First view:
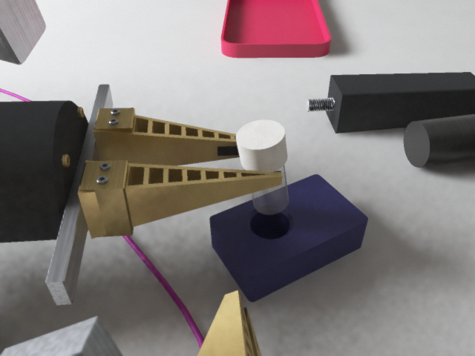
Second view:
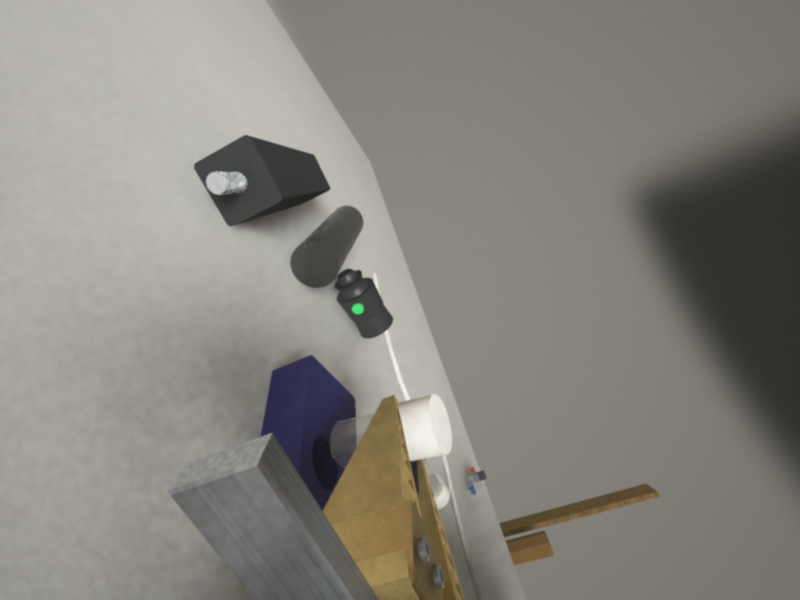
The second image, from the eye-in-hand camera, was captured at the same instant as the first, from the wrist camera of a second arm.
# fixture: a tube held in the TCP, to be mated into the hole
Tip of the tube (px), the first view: [271, 202]
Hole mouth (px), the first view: [270, 221]
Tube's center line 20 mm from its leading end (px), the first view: [266, 174]
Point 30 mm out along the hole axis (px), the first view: [271, 177]
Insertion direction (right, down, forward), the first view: [0.02, 0.77, 0.64]
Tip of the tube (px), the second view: [341, 444]
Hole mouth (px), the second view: [328, 461]
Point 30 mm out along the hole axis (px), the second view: [392, 439]
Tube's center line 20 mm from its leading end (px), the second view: [383, 435]
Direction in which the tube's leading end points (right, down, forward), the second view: [-0.90, 0.30, 0.33]
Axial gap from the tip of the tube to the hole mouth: 9 mm
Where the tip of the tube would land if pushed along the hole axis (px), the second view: [323, 450]
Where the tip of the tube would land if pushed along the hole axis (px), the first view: [270, 214]
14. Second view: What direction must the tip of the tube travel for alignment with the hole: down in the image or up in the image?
Down
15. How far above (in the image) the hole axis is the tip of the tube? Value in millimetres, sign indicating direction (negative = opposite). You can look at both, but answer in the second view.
5
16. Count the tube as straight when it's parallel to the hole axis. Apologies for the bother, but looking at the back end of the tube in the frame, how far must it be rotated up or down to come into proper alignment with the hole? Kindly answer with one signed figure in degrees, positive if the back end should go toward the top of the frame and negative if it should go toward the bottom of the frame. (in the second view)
+6°
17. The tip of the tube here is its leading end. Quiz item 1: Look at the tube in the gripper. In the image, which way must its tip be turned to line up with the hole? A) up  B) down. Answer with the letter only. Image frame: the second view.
B
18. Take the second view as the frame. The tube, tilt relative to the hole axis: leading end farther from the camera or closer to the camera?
Farther
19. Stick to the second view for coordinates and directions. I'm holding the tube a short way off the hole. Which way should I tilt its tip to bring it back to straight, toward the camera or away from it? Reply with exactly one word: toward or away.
toward
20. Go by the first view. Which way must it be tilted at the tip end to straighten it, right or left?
left
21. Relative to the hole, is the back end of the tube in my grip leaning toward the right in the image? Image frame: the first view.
No
